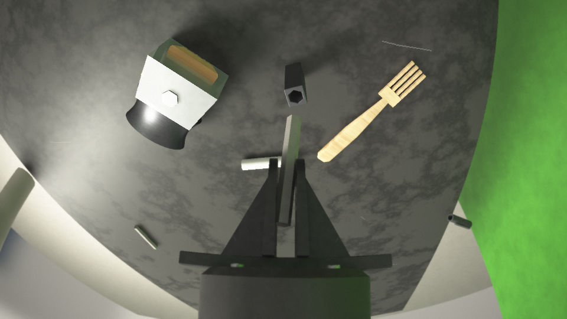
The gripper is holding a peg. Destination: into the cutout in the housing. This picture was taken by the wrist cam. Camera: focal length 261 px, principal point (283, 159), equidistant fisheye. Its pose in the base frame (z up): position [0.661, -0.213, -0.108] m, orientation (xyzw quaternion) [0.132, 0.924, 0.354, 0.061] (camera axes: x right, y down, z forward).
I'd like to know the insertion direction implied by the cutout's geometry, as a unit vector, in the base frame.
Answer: [0.00, 0.00, -1.00]
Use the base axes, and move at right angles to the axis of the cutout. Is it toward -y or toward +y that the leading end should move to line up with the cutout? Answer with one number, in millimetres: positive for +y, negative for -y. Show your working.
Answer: Move to the right ≈ 1.4 mm, along [-0.97, 0.23, 0.00]
Move away from the viewer ≈ -3.5 mm, along [0.23, 0.97, 0.00]
y: 1.4 × 0.23 + -3.5 × 0.97 = -3.1 mm
So: -3.1
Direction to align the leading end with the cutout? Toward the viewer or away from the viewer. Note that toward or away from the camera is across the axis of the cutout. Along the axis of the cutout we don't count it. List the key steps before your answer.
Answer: Leading end at (294, 118), cutout at (295, 96)
Gap along the axis ≈ 18.8 mm
Pushed straight in, it lands at (293, 102)
Its miss has a component of 5.0 px away from the viewer
Scale that way ≈ 1.44 px/mm
Offset = 5.0 / 1.44 = 3.5 mm
So: Toward
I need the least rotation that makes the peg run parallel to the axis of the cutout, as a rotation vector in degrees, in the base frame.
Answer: [16, -10, 0]
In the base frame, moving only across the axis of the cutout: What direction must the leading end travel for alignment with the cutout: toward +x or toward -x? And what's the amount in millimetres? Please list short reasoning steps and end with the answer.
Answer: Move to the right ≈ 1.4 mm, along [-0.97, 0.23, 0.00]
Move away from the viewer ≈ -3.5 mm, along [0.23, 0.97, 0.00]
x: 1.4 × -0.97 + -3.5 × 0.23 = -2.2 mm
So: -x, 2.2 mm
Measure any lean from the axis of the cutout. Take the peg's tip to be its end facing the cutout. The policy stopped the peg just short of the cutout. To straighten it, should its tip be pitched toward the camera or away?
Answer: Its tip should be pitched away from the camera.
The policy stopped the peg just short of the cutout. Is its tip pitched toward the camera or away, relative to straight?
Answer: Its tip is pitched toward the camera.
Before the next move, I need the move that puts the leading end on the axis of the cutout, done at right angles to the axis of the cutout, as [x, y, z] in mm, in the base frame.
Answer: [-2.2, -3.1, 0.0]
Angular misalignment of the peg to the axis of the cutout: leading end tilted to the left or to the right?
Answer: Right
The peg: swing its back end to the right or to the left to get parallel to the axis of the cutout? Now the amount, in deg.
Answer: Right, 6 deg
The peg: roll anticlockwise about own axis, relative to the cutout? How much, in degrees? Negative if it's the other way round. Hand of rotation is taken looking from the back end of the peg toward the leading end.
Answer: 2
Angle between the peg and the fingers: 6 deg
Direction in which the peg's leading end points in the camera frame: [0.11, -0.86, 0.49]
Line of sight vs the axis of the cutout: 28 deg
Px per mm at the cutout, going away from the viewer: 1.5
